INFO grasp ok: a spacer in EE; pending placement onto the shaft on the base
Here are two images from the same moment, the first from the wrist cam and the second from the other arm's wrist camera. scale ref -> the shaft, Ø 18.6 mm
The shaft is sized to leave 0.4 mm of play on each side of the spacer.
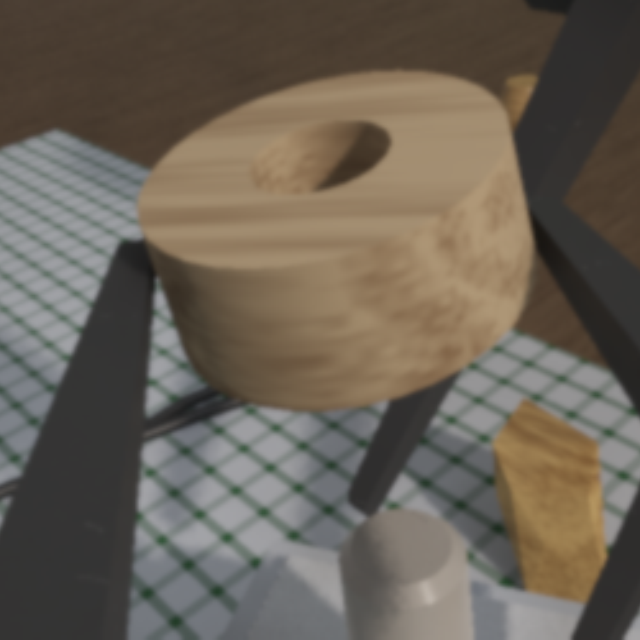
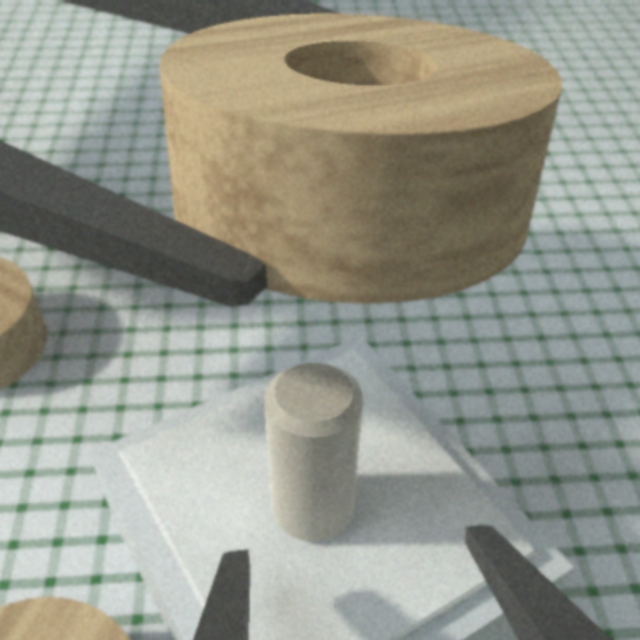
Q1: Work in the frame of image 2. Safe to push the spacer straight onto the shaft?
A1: No. Tilt the spacer's top 9° to the near side, pivoting on its bottom. Shift the spacer 5 mm left. Then slide it straight on.
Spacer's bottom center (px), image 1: [354, 283]
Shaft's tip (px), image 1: [401, 544]
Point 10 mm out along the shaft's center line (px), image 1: [395, 486]
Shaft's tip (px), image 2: [313, 391]
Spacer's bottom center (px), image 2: [351, 211]
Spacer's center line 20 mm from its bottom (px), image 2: [360, 64]
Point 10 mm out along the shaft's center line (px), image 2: [314, 353]
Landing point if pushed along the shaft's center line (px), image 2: [341, 393]
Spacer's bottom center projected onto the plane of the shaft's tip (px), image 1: [380, 523]
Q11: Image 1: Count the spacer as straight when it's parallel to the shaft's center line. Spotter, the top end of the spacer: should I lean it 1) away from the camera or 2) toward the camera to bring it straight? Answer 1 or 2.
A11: 1
